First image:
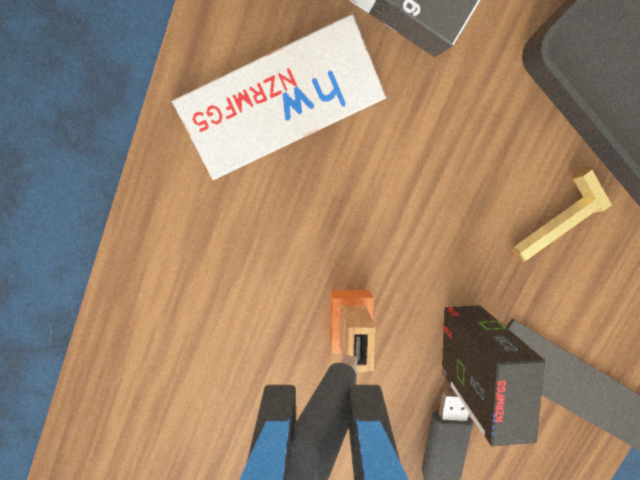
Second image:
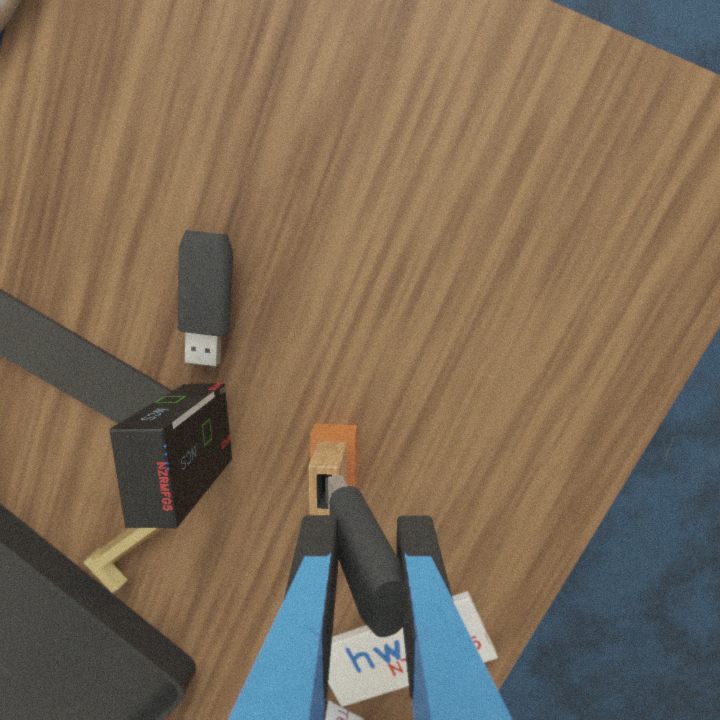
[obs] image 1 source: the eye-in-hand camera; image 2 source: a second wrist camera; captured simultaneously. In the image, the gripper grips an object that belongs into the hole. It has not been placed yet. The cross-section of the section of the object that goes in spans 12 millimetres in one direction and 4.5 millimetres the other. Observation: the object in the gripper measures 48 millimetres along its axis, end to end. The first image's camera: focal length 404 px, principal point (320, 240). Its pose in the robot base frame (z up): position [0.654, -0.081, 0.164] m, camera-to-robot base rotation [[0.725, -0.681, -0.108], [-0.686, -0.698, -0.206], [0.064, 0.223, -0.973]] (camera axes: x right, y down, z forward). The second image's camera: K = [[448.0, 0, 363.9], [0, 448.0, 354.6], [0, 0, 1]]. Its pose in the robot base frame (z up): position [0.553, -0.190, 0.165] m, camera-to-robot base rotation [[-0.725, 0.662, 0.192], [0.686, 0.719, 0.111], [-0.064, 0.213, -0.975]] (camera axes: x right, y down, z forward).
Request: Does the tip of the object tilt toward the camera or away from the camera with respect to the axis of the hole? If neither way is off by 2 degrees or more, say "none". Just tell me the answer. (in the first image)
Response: Away

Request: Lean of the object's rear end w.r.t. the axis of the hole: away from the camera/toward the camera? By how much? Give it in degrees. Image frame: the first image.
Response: Toward, 9 degrees

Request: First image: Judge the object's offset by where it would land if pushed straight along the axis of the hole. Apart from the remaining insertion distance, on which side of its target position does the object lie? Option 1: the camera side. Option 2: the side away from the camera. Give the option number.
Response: 2

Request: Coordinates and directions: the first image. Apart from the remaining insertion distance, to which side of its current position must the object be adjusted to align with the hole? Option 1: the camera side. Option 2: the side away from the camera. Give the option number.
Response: 1

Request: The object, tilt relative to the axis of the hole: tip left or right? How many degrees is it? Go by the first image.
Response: Right, 20 degrees

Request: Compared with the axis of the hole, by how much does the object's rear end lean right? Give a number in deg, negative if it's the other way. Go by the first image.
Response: -20

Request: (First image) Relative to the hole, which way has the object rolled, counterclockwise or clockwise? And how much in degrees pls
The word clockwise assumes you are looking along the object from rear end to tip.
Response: Counterclockwise, 1 degree

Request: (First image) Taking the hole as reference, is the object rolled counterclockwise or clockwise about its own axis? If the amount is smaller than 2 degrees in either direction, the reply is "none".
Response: none
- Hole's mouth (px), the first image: (360, 349)
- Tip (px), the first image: (350, 371)
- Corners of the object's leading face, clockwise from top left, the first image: (344, 354), (357, 356), (356, 387), (344, 385)
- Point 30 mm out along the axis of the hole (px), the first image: (377, 399)
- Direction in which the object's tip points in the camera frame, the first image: [0.30, -0.17, 0.94]
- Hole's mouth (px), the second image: (324, 491)
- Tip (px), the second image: (335, 492)
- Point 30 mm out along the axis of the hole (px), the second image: (307, 548)
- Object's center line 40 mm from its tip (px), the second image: (377, 583)
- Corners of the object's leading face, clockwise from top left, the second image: (327, 476), (341, 474), (342, 508), (328, 510)
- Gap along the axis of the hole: 7 mm
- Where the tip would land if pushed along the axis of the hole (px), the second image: (338, 481)
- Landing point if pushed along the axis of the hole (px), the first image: (347, 360)
